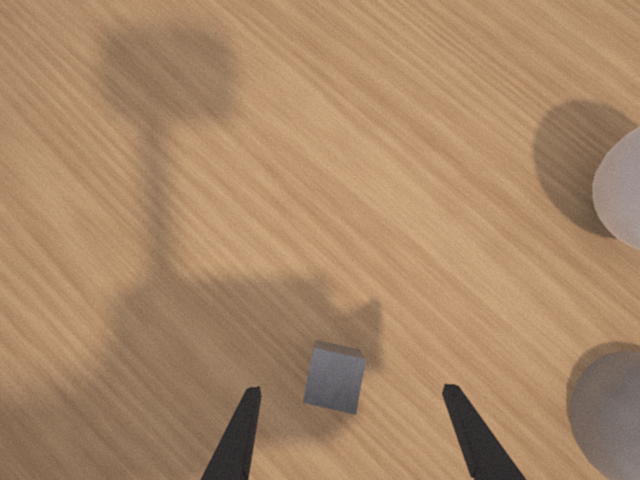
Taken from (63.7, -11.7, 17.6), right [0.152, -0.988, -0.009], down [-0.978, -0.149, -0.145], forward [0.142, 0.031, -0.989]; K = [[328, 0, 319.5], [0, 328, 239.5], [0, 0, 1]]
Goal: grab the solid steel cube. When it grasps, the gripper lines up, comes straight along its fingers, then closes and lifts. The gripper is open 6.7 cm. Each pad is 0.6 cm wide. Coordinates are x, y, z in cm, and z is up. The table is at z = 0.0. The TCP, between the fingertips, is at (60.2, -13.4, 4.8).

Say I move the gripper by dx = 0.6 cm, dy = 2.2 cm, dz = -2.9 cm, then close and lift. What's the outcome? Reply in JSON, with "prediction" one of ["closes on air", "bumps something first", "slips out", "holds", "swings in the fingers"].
{"prediction": "holds"}

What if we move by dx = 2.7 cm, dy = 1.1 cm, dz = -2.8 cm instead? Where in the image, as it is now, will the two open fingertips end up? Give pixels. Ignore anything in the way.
(259, 307) and (403, 304)

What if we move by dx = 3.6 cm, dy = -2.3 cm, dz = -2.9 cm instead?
(333, 299) and (476, 296)

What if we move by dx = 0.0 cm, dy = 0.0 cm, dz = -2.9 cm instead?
(273, 371) and (420, 369)

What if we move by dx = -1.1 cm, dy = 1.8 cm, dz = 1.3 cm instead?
(195, 428) and (399, 425)

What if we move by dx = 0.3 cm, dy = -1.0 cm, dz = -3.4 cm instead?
(296, 365) and (438, 363)

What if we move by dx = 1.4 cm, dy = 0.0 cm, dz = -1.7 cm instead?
(274, 344) and (431, 342)

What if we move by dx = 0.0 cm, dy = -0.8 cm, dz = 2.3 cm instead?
(274, 419) and (499, 416)

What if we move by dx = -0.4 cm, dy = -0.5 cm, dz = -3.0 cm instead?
(282, 382) and (429, 379)
